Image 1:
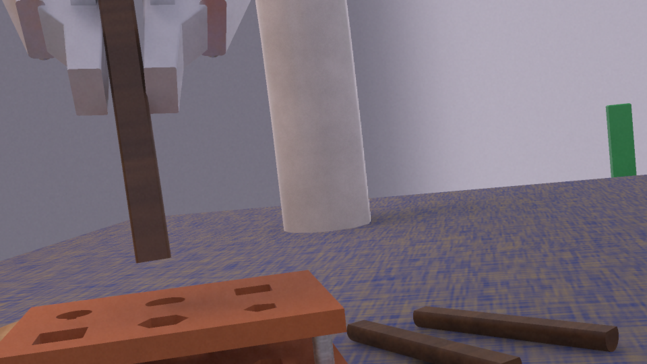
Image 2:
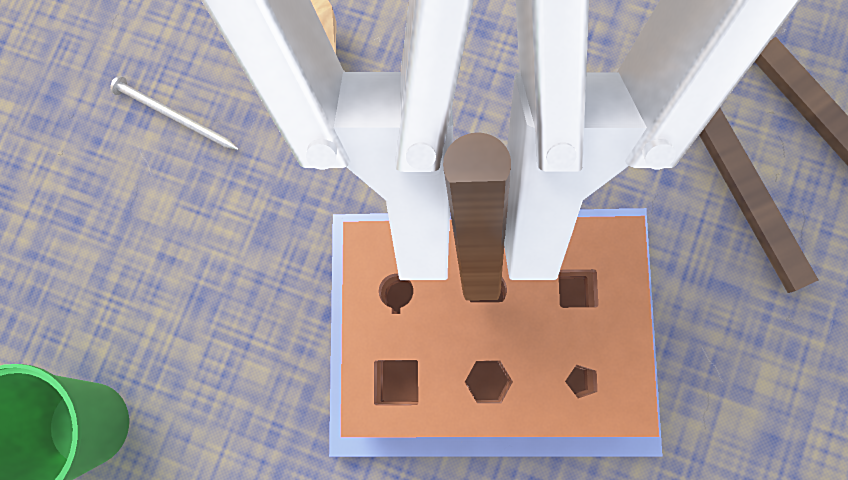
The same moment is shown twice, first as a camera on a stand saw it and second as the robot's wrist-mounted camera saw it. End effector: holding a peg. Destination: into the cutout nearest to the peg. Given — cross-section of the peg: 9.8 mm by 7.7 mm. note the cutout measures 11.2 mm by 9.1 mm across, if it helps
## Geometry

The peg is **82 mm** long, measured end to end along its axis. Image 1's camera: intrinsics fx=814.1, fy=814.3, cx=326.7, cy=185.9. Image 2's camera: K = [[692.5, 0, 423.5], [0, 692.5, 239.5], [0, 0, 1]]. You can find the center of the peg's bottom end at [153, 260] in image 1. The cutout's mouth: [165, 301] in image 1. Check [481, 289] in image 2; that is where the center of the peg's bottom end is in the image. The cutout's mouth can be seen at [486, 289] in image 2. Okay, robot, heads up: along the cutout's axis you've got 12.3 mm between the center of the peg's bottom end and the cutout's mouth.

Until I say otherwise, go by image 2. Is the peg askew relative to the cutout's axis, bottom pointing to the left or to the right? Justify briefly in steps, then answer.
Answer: Bottom at [481, 289]
50 mm back along its center line: [479, 230]
If it were straight, that would be at [487, 262]
The difference has a component of 8.0 px to the left
At about 5.34 px/mm, that's 8.0 / 5.34 = 1.5 mm
Its top leans asin(1.5 / 50) = 2° that way, so its bottom points to the right
So: Right
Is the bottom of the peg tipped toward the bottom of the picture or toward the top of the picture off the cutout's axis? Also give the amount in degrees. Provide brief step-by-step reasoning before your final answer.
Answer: Bottom at [481, 289]
50 mm back along its center line: [479, 230]
If it were straight, that would be at [487, 262]
The difference has a component of 31.8 px toward the top of the picture
At about 5.25 px/mm, that's 31.8 / 5.25 = 6.1 mm
Its top leans asin(6.1 / 50) = 7° that way, so its bottom points toward the bottom of the picture
So: Down, 7°
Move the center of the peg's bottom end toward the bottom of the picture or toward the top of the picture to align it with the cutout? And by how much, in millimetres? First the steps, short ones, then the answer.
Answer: Bottom at [481, 289], cutout at [486, 289]
Gap along the axis ≈ 12.3 mm
Pushed straight in, it lands at [480, 294]
Its miss has a component of 4.3 px toward the bottom of the picture
Scale that way ≈ 3.62 px/mm
Offset = 4.3 / 3.62 = 1.2 mm
So: Up, 1.2 mm
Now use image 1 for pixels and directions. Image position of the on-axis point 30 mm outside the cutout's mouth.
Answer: [152, 196]
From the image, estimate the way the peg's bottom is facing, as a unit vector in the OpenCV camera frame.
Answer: [0.15, 0.99, -0.04]
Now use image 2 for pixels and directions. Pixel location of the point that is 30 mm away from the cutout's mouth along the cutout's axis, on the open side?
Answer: [490, 276]
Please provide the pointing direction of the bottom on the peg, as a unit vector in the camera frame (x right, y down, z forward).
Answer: [0.09, 0.29, 0.95]
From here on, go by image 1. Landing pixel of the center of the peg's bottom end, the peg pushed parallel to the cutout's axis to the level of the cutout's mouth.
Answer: [159, 303]
